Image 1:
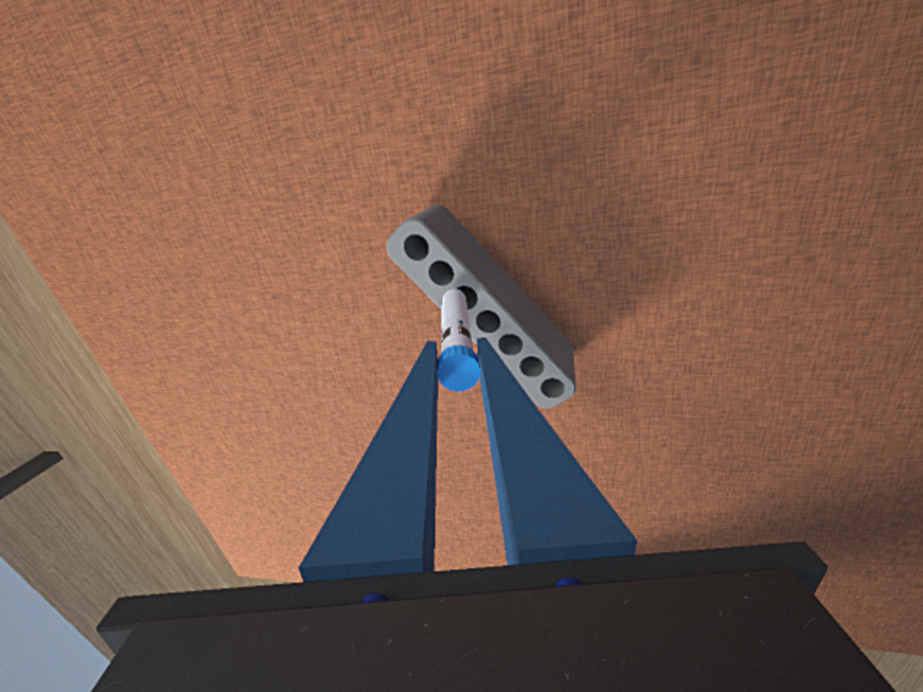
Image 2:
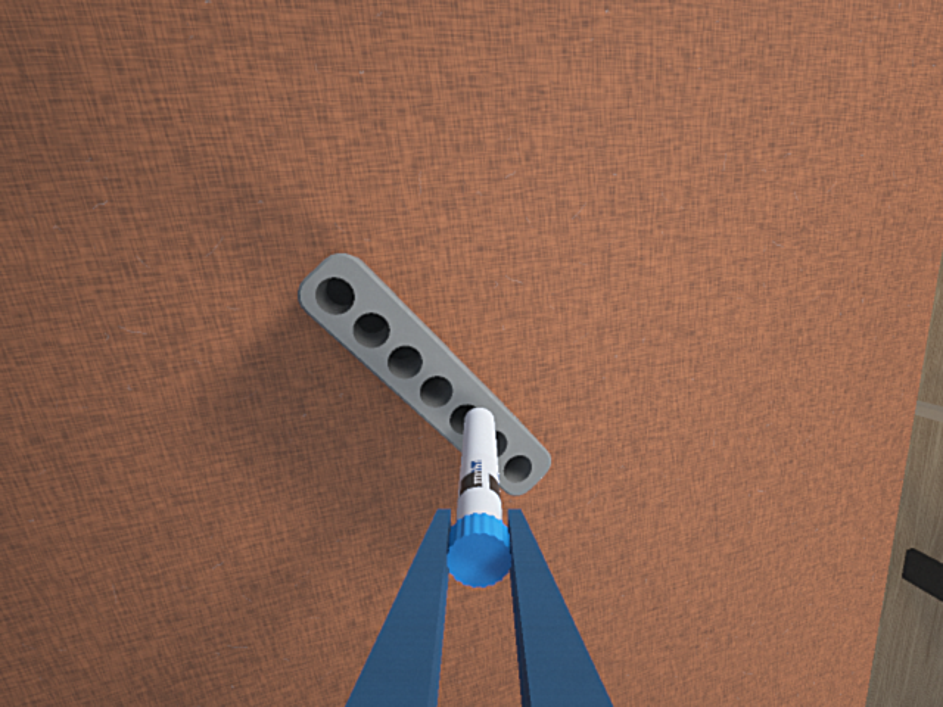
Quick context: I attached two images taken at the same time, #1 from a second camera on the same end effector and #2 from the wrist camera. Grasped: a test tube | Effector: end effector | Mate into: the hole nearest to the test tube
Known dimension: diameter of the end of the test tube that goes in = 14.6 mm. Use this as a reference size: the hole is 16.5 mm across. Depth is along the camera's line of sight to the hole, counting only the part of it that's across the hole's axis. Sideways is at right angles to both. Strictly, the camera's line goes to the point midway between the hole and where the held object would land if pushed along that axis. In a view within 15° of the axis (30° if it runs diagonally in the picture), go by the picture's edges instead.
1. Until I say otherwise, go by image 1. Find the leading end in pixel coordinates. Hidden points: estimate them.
[454, 299]
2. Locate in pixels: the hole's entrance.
[465, 298]
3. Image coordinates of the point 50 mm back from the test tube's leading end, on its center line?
[456, 331]
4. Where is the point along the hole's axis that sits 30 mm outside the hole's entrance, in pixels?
[454, 316]
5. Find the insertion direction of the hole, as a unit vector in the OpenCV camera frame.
[0.19, -0.46, 0.87]
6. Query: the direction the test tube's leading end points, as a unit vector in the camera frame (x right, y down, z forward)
[-0.06, -0.43, 0.90]
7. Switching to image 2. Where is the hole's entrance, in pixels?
[465, 419]
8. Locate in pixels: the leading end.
[479, 420]
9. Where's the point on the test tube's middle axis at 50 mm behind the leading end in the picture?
[479, 475]
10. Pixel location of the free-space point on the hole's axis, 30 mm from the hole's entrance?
[480, 445]
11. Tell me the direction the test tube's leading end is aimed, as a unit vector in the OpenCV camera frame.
[0.00, -0.25, 0.97]
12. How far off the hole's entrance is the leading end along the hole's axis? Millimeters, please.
3.5 mm
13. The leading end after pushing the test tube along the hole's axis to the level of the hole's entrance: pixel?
[477, 418]
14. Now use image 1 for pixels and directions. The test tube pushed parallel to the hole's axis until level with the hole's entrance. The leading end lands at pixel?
[455, 297]
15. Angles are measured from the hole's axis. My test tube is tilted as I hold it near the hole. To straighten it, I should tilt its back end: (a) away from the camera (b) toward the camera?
a
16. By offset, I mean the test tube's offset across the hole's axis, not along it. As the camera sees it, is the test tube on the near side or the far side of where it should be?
the far side
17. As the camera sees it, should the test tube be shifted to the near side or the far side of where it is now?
the near side
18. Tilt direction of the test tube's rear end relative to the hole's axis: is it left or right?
Right
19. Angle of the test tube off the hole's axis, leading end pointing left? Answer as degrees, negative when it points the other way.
11
